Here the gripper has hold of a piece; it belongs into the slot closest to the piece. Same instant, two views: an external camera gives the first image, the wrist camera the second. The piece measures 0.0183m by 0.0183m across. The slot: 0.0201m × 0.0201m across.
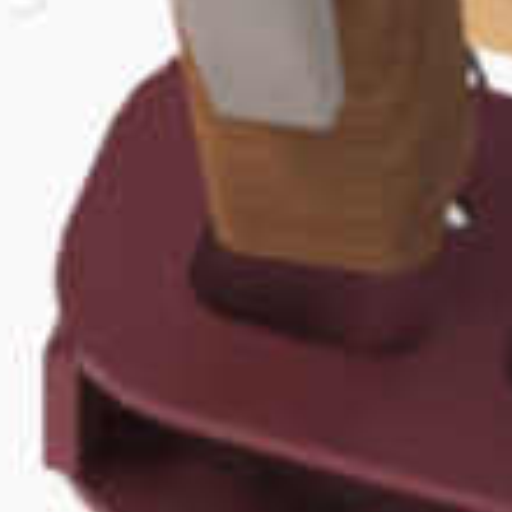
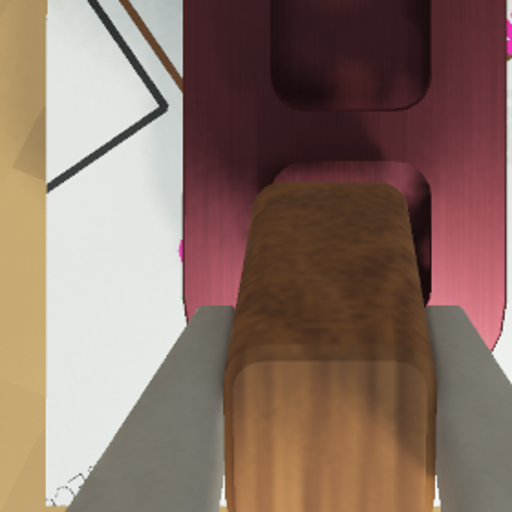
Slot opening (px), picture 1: (330, 244)
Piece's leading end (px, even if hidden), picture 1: (347, 185)
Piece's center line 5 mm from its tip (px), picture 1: (340, 142)
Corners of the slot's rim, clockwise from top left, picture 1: (248, 122), (483, 185), (416, 372), (173, 305)
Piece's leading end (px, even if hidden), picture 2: (330, 251)
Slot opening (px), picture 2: (350, 242)
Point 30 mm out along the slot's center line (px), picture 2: (356, 329)
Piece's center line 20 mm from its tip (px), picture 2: (330, 343)
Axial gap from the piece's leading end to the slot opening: 5 mm
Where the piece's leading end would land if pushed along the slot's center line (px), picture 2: (330, 240)
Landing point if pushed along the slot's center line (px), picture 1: (342, 222)

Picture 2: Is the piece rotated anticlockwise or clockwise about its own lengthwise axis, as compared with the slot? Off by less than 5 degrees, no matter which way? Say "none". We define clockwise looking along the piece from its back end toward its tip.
none

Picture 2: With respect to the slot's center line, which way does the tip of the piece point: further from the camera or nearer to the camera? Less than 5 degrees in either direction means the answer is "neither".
Nearer

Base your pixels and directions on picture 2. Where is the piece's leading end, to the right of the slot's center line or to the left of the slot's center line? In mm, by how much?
3 mm left

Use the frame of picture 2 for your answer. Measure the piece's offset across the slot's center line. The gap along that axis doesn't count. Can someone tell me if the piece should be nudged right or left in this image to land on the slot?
It should be nudged right.

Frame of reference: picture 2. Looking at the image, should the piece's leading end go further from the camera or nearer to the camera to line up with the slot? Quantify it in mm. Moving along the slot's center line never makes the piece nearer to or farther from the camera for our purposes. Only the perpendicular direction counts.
0 mm
